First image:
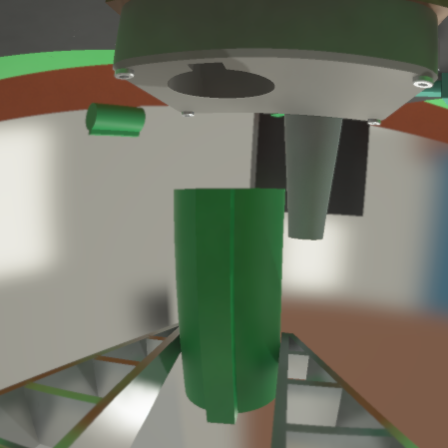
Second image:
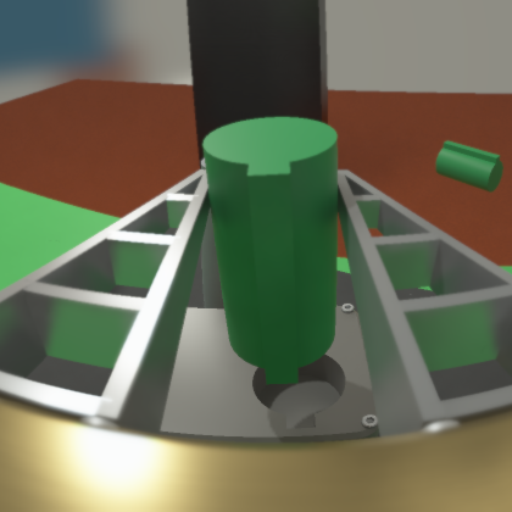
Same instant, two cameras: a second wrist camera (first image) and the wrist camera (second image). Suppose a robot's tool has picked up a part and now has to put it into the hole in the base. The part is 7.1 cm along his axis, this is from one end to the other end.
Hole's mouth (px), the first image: (221, 85)
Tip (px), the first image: (229, 188)
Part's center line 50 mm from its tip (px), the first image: (230, 334)
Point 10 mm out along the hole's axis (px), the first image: (219, 112)
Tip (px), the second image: (281, 331)
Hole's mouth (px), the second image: (299, 380)
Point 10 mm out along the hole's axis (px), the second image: (299, 365)
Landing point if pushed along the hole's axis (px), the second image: (283, 392)
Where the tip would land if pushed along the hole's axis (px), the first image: (236, 80)

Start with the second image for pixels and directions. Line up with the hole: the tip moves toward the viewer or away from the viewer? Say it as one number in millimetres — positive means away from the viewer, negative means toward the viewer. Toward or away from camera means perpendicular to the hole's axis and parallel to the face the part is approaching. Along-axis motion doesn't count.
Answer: +6.3

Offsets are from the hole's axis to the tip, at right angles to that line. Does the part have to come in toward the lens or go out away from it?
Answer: out

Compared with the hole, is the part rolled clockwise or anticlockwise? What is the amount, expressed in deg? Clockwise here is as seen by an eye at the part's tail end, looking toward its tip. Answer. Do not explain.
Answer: 0 degrees

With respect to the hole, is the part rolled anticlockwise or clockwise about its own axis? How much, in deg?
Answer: 0 degrees

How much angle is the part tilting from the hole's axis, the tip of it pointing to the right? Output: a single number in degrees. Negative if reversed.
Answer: +1

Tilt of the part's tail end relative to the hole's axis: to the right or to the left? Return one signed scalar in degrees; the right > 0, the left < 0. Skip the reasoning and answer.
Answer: -1

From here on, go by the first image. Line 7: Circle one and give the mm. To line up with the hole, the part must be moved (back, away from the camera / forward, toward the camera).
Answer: Back, away from the camera, 7.3 mm

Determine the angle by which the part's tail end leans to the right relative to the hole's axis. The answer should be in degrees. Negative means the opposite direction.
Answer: +1

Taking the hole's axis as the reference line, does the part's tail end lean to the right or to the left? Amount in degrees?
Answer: Right, 1 degree
